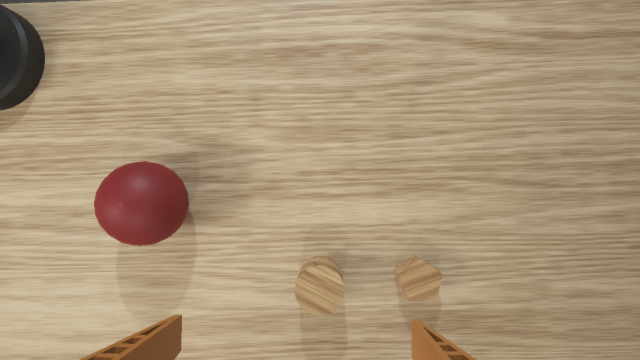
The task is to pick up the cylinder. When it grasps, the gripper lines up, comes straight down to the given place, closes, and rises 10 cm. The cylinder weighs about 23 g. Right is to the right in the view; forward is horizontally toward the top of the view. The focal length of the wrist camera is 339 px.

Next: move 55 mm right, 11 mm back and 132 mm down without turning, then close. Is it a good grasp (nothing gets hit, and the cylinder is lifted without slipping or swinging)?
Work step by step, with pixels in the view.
Open fingertips: (317, 276) and (438, 278)
Their height above the table: 12 mm
Way in: a finger hits the cylinder at (316, 295).
Answer: No

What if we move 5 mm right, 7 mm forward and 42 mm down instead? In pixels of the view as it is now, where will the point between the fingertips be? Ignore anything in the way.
(312, 289)

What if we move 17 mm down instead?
(299, 319)
